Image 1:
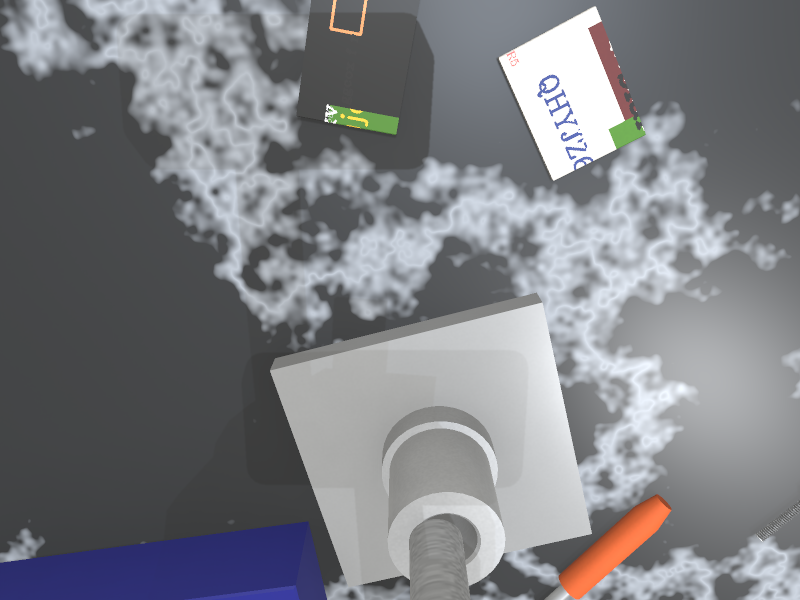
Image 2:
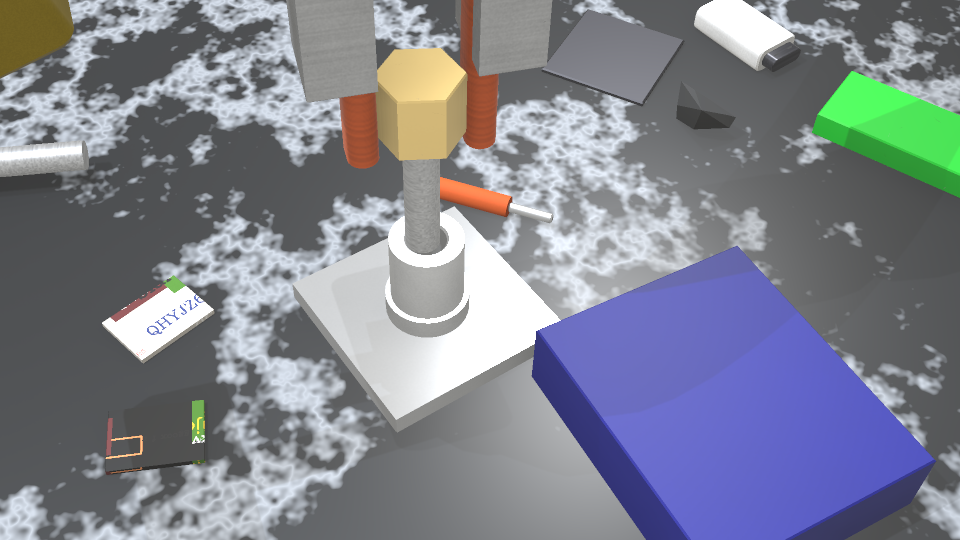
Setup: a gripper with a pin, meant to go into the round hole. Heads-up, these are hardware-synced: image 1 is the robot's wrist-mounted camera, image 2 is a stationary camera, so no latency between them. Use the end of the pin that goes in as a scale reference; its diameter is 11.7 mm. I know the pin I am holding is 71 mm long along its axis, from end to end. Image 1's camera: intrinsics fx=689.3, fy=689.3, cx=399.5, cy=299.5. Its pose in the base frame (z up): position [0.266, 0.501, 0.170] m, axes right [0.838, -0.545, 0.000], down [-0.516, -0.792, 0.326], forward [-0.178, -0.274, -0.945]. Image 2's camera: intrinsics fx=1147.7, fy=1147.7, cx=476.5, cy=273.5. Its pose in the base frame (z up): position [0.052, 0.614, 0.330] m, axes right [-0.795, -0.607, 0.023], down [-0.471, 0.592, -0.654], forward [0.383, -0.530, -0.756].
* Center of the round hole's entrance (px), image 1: (446, 542)
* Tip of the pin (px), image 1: (435, 541)
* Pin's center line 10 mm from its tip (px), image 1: (438, 573)
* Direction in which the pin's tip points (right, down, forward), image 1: [0.00, -0.33, 0.95]
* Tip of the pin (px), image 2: (422, 240)
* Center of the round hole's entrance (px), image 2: (426, 238)
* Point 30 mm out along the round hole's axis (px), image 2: (425, 174)
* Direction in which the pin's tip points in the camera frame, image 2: [-0.02, 0.65, 0.76]
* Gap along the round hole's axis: 2.4 mm
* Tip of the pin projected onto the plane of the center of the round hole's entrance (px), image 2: (422, 245)
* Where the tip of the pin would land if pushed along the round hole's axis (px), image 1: (435, 534)
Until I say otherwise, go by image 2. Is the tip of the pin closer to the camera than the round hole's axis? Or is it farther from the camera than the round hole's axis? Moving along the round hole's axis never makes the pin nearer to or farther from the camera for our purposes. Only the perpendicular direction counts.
Closer
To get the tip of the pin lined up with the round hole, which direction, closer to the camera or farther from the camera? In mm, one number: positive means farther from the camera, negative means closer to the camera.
3.0
